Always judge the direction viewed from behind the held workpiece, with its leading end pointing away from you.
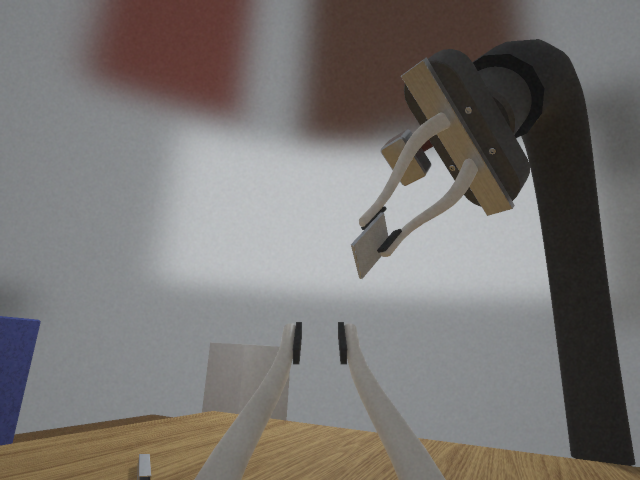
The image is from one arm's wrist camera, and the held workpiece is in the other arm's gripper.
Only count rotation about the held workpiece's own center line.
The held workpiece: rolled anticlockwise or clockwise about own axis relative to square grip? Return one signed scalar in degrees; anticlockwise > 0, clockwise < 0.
28.3

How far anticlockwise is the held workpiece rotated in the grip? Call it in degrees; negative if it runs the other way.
28.3

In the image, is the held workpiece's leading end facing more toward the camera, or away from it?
Toward
